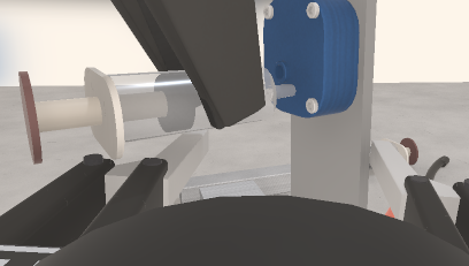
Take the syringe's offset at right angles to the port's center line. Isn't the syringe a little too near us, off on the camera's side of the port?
Yes

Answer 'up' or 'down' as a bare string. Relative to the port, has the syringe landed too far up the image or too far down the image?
down

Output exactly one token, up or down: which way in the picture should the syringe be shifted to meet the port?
up

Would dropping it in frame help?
No
